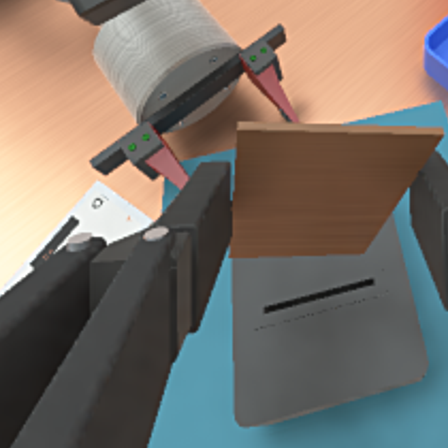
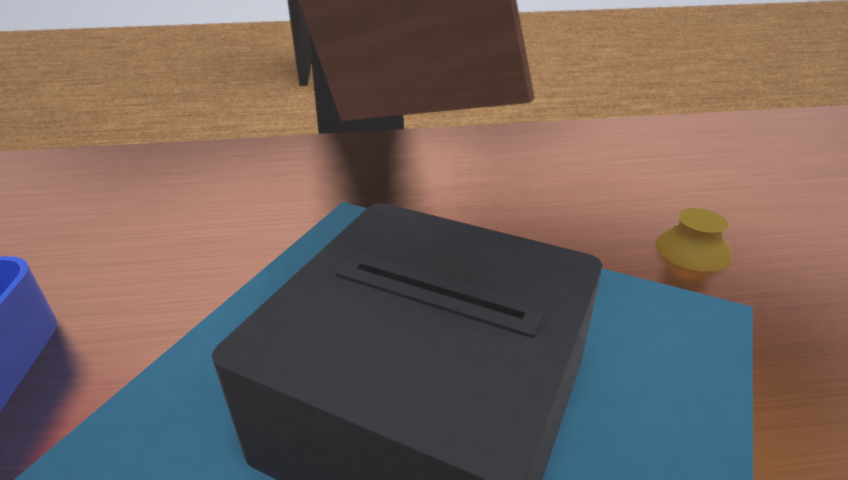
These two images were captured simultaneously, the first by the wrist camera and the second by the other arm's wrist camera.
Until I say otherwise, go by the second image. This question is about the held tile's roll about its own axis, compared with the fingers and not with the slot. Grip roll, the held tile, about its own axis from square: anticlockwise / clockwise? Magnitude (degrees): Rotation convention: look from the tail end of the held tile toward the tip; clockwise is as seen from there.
anticlockwise, 0.4°
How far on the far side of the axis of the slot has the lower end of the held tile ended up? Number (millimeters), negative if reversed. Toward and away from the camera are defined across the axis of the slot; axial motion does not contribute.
-5.0
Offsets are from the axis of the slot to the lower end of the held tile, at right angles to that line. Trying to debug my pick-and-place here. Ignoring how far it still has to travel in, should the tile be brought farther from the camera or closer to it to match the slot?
Farther
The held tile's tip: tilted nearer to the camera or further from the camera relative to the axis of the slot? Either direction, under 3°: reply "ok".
nearer
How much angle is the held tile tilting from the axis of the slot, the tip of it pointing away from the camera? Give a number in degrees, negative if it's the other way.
-6.8
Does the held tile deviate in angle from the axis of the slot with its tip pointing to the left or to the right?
right
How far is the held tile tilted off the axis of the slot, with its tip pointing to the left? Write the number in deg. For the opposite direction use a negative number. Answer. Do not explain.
-15.2
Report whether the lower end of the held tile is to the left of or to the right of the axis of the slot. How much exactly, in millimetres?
left, 2.4 mm
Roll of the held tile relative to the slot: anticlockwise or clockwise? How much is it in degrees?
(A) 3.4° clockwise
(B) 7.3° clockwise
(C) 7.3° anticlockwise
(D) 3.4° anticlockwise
B
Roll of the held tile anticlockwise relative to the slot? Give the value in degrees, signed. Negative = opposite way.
-7.3
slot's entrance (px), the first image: (319, 295)
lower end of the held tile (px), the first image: (298, 253)
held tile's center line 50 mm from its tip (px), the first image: (317, 202)
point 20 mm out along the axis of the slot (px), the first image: (313, 287)
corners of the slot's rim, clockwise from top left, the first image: (263, 307), (373, 277), (375, 284), (263, 314)
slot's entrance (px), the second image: (436, 289)
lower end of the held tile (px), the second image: (426, 111)
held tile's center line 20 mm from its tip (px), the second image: (400, 19)
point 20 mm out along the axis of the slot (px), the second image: (436, 231)
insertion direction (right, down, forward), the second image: [0.01, 0.82, 0.57]
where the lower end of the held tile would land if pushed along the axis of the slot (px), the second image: (427, 300)
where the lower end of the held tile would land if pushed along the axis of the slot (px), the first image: (317, 282)
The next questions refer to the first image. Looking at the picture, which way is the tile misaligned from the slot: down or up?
Up
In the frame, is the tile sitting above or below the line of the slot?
Above
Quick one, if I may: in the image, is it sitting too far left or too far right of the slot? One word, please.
left
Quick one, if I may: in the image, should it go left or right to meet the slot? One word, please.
right
